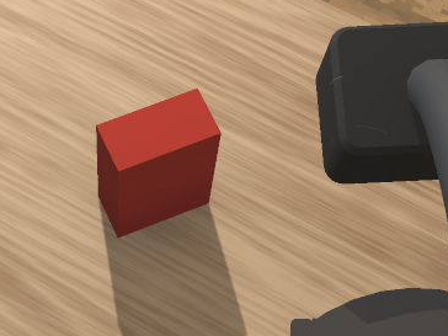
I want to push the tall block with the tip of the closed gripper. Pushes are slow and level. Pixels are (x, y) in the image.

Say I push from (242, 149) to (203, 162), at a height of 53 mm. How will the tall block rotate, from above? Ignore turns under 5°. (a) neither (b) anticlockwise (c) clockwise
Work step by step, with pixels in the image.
In the image, it goes mostly left.
The center of mass is at (155, 166). Projected to the push's height, it's at (156, 156).
The push's line passes below the center of mass.
Pushing left, below the center of mass, turns it clockwise.
Answer: c
